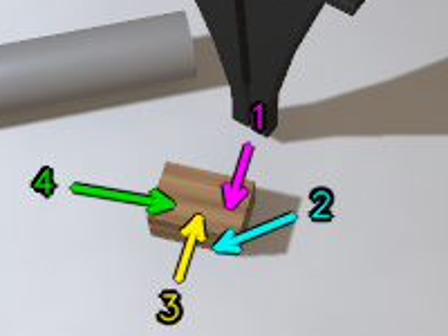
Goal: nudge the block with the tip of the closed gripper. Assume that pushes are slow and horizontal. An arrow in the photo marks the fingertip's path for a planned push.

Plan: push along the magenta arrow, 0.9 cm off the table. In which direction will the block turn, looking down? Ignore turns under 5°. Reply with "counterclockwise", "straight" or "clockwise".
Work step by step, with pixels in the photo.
The push goes from (248, 146) to (229, 205).
In the photo, it goes mostly down.
The center of mass is at (202, 209).
The push's line passes right of the center of mass.
Pushing down, right of the center of mass, turns it clockwise.
Answer: clockwise
